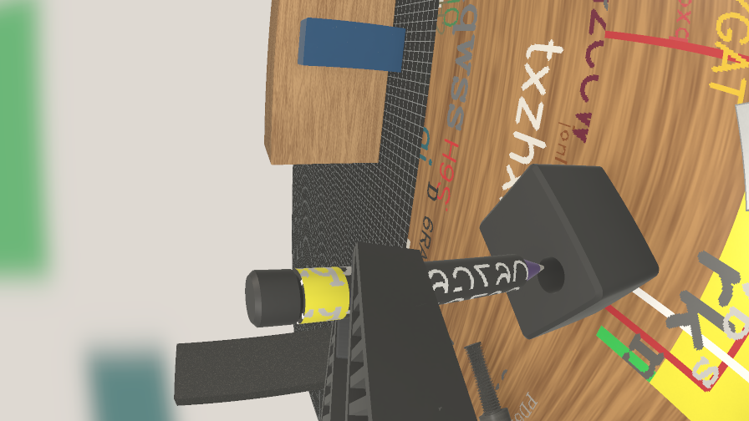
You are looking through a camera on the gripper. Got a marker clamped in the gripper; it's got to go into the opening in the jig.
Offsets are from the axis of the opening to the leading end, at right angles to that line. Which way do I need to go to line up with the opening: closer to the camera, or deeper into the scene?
Closer to the camera.
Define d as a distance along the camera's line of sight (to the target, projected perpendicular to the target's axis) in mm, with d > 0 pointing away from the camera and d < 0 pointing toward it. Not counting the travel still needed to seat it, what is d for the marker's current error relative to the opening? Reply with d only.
2.6
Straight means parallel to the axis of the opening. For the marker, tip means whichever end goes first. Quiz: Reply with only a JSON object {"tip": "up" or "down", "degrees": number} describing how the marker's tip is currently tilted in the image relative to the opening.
{"tip": "down", "degrees": 2}
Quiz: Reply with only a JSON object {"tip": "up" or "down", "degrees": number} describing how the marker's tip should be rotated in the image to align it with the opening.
{"tip": "up", "degrees": 2}
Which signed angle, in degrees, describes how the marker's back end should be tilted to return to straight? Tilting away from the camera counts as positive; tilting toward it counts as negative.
+11°
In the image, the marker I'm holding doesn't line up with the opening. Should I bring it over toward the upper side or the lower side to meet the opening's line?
lower
